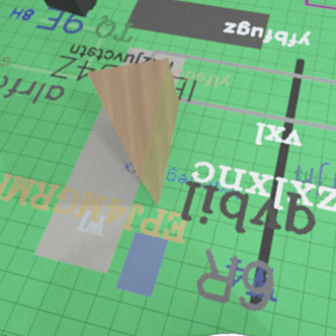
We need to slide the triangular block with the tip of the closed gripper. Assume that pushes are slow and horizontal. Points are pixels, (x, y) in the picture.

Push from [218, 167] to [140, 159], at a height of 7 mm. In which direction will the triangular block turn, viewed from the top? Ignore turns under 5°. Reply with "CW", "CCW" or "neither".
CW
